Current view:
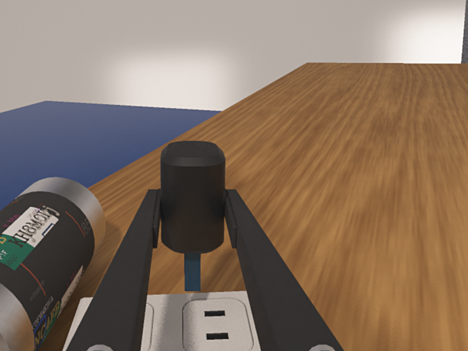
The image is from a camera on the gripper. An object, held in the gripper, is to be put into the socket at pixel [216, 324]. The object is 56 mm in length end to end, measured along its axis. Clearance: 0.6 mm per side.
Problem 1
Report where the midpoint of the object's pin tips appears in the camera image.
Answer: (191, 281)
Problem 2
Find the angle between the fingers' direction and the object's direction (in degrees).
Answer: 90
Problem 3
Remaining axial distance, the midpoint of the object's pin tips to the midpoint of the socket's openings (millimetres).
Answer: 10.2 mm
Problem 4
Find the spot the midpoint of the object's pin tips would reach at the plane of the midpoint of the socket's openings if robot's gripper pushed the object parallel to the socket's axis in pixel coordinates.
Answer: (193, 303)
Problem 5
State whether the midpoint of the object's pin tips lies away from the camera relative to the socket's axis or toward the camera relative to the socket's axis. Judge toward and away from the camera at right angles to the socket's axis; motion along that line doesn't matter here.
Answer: Away
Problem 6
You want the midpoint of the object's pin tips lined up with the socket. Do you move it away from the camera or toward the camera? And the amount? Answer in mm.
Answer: 12.8 mm toward
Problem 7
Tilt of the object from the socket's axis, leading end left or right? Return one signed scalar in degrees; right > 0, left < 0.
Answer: -3
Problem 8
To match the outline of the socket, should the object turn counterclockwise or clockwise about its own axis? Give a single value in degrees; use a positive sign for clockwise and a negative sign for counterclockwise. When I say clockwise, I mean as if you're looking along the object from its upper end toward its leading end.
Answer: 0
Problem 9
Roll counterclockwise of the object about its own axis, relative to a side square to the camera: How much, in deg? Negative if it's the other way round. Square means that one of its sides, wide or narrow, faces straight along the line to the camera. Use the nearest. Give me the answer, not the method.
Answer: 2
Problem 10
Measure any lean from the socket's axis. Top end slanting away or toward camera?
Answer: away
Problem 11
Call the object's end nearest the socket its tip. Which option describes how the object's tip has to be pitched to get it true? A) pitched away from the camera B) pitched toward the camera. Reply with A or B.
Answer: A
